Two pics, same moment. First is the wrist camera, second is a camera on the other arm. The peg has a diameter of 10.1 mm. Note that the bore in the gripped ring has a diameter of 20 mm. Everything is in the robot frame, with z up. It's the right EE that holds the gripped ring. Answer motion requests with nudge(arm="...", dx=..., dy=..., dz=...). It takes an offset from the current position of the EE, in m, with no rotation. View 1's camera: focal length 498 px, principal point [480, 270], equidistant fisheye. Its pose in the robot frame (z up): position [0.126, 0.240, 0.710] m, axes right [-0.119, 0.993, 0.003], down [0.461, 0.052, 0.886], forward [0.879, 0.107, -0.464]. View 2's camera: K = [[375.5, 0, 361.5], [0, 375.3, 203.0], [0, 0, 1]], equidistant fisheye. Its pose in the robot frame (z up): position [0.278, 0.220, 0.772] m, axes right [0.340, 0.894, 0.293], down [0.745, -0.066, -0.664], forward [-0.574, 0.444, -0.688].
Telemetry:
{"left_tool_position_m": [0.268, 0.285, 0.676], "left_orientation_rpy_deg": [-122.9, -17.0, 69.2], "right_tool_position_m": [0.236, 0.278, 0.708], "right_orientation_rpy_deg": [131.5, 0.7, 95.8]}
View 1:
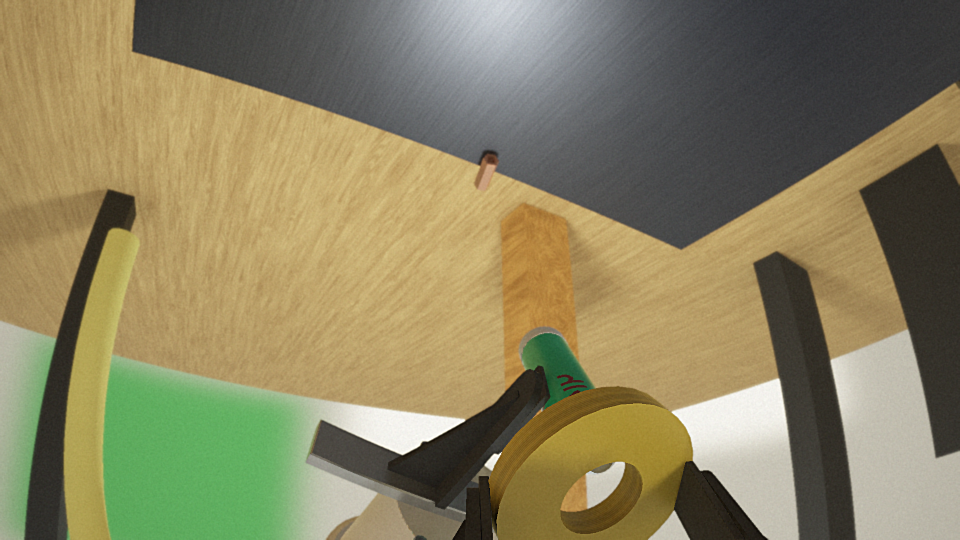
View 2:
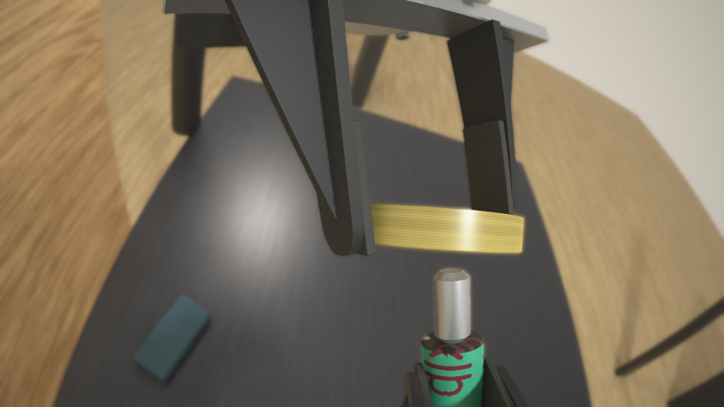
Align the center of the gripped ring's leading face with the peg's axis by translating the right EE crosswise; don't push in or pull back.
nudge(arm="right", dx=0.001, dy=0.006, dz=0.001)
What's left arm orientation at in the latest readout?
[-122.9, -17.0, 69.2]
